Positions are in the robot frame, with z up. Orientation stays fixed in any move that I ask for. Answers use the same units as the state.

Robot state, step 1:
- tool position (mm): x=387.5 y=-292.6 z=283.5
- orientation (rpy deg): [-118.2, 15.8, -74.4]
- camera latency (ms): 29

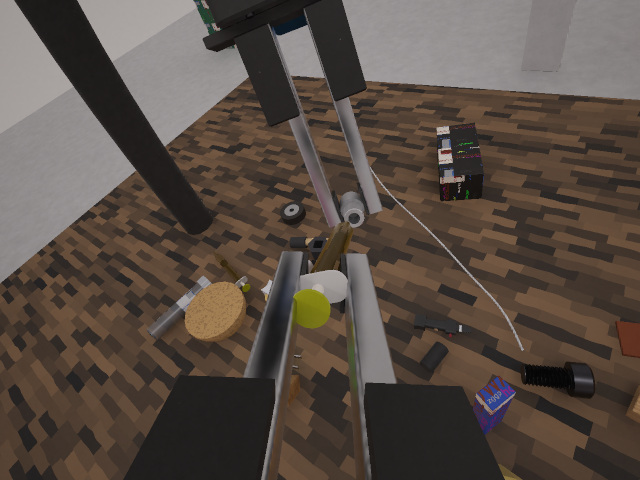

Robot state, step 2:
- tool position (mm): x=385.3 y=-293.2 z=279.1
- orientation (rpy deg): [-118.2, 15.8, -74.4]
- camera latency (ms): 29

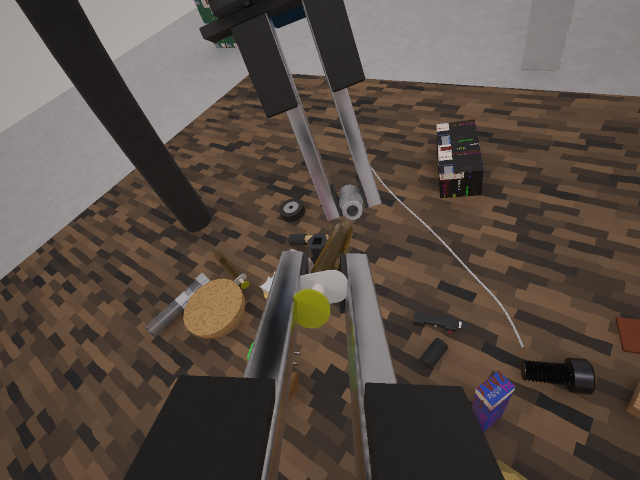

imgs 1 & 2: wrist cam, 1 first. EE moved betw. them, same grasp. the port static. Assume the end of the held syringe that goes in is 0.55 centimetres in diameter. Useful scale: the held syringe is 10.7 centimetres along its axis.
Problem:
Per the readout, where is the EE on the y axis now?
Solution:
-293.2

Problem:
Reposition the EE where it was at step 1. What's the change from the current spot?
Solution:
x=2.2 y=0.6 z=4.4
